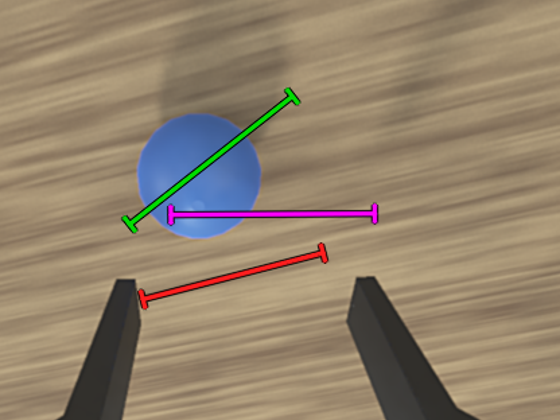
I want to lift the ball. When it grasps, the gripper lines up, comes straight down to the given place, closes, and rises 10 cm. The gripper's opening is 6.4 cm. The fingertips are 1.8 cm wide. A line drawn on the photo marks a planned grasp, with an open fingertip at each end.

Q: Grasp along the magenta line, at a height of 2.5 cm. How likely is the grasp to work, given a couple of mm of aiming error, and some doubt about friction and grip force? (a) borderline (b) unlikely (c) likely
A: b
